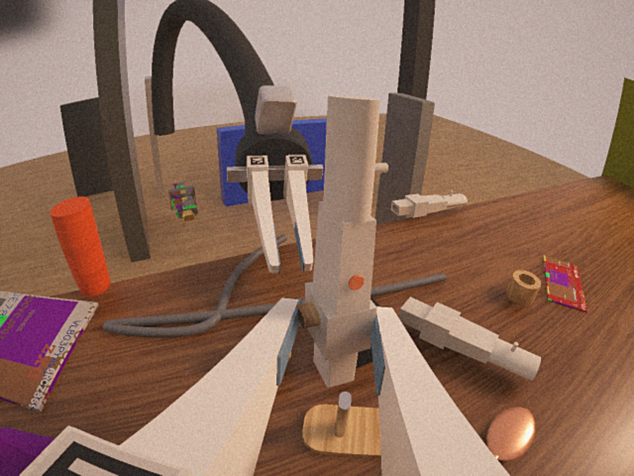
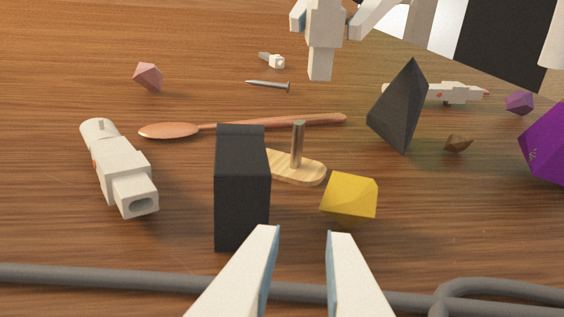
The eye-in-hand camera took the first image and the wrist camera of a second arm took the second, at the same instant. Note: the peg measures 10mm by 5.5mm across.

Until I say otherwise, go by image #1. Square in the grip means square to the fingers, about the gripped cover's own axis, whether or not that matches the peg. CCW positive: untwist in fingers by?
-27°

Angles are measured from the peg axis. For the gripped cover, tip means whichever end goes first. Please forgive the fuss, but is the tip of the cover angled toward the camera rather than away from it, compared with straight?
Yes

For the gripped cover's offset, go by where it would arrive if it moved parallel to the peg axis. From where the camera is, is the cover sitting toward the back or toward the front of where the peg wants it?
front

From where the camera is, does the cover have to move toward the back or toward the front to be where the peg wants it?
back

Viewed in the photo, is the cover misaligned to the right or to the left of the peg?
Left

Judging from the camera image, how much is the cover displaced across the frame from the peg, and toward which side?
7 mm toward the left

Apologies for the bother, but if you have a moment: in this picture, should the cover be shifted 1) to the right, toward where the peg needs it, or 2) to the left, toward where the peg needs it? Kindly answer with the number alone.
1

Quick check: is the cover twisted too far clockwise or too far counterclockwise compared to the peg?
counterclockwise
